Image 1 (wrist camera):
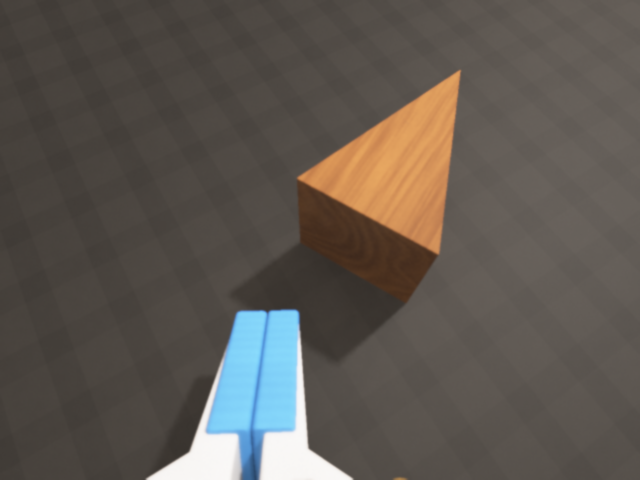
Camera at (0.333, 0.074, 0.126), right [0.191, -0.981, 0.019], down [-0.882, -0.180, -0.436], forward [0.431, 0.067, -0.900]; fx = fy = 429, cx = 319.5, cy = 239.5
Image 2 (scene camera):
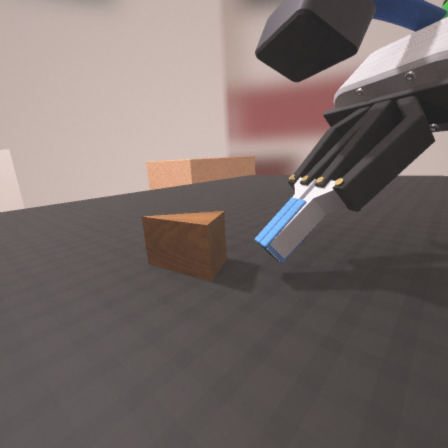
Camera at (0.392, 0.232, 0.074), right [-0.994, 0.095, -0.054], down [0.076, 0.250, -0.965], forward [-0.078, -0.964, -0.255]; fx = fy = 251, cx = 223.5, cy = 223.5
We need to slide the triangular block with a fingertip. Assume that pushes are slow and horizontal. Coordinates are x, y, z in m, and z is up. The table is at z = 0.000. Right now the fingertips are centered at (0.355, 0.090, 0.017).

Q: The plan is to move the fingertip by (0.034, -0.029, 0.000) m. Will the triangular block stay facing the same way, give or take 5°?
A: No.
